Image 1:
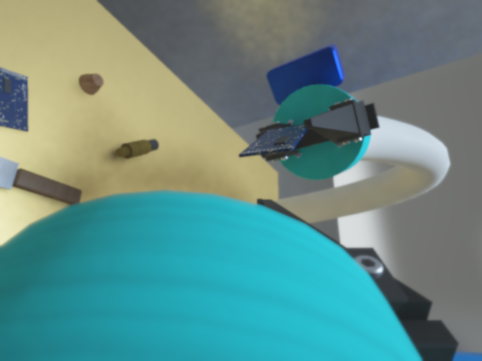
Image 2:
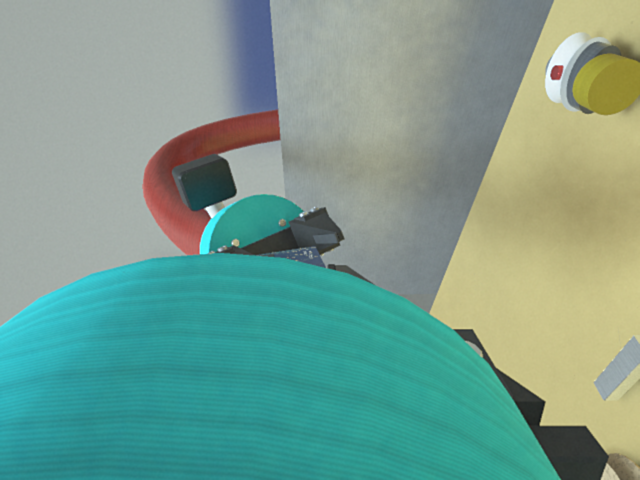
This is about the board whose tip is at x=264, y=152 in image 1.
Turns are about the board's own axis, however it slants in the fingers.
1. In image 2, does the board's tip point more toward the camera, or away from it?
Away
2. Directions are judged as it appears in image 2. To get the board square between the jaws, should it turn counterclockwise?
No
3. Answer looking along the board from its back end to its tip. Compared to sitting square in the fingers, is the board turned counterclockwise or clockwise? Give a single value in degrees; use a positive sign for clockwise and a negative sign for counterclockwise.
-8
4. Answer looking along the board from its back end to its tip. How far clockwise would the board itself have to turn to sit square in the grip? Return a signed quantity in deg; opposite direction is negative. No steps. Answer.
+8
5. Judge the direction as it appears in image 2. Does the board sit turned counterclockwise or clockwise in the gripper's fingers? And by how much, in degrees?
8 degrees counterclockwise
